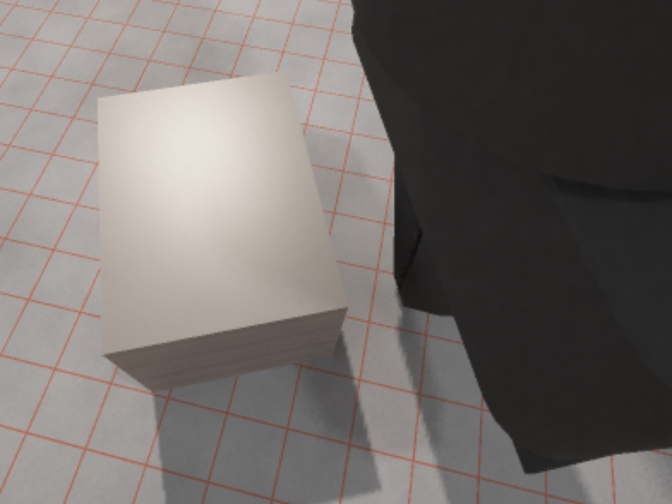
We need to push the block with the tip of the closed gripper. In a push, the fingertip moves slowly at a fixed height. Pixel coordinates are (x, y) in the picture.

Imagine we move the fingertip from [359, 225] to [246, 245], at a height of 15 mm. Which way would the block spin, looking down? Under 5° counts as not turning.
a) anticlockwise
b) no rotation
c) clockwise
b

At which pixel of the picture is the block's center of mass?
[219, 232]

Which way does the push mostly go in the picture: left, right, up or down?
left
